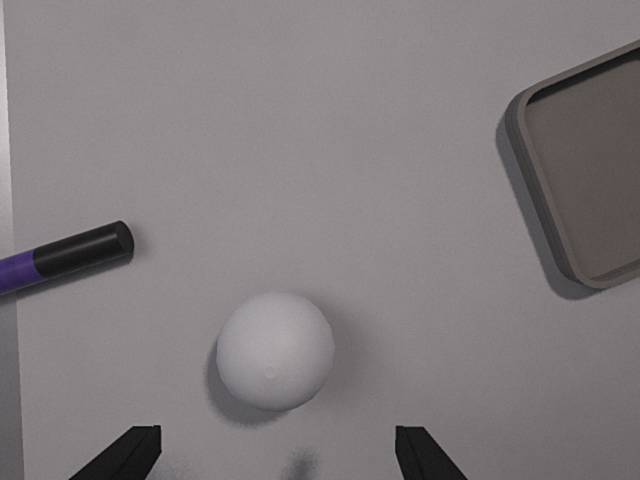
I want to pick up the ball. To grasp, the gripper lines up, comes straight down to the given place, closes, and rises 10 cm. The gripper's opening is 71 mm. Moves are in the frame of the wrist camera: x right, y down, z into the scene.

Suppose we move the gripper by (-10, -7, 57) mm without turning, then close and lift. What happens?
It's held firmly, and lifts cleanly.

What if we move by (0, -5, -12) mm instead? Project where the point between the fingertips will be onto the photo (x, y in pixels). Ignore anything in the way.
(275, 438)

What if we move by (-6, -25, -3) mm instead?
(257, 360)
